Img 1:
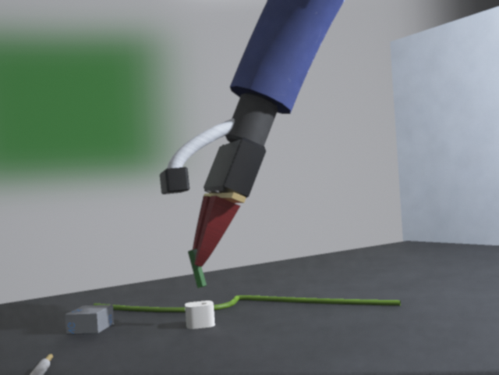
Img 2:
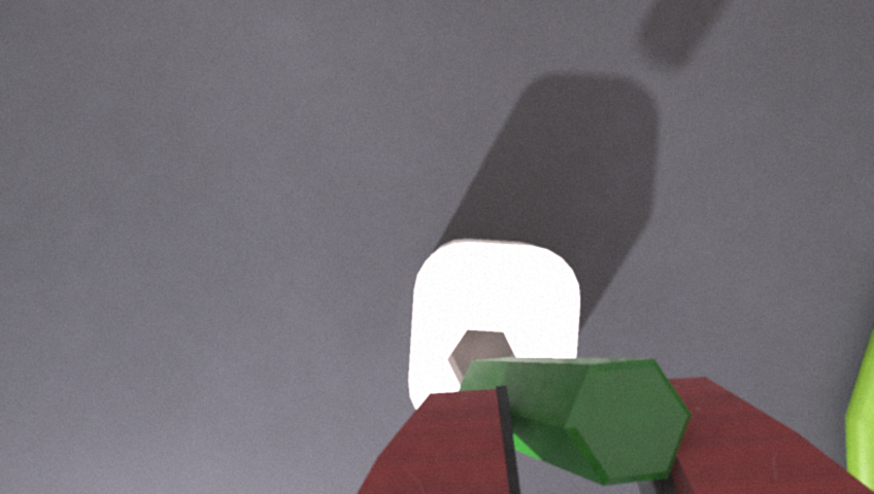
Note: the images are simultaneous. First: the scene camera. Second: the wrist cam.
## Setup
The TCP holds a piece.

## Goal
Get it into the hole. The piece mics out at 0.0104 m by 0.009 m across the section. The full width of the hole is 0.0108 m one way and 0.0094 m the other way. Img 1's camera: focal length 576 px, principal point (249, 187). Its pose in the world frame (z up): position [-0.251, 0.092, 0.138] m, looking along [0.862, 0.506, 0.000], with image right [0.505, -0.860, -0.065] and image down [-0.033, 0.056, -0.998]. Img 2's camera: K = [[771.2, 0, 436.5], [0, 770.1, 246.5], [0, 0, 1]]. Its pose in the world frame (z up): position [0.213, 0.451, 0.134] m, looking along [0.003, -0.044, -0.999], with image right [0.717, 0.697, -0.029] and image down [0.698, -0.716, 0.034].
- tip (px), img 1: (202, 287)
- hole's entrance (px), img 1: (202, 303)
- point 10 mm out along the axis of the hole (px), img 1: (201, 294)
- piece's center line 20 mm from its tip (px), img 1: (196, 268)
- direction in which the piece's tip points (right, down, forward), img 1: [0.28, 0.94, -0.17]
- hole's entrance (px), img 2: (483, 361)
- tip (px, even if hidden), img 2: (493, 394)
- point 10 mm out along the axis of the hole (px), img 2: (485, 375)
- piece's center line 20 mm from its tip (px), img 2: (547, 405)
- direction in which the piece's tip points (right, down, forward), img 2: [-0.19, 0.14, 0.97]
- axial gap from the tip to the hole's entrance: 16.9 mm
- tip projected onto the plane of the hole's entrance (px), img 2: (488, 368)
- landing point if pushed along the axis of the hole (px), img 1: (203, 303)
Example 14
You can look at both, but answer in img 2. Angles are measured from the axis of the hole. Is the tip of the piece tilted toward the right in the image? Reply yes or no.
no
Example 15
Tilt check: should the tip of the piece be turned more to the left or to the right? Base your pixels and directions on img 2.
right
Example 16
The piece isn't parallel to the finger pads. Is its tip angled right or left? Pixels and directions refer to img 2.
left
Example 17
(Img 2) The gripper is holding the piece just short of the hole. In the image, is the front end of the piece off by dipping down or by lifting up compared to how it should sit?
down
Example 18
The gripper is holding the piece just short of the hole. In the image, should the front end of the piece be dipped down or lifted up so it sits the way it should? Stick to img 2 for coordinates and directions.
up
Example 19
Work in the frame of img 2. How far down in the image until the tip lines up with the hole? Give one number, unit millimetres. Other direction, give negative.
-1.0
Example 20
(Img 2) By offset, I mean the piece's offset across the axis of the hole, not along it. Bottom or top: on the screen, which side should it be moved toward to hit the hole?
top
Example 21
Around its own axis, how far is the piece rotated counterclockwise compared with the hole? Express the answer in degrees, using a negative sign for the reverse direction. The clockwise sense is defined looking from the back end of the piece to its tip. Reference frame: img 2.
+7
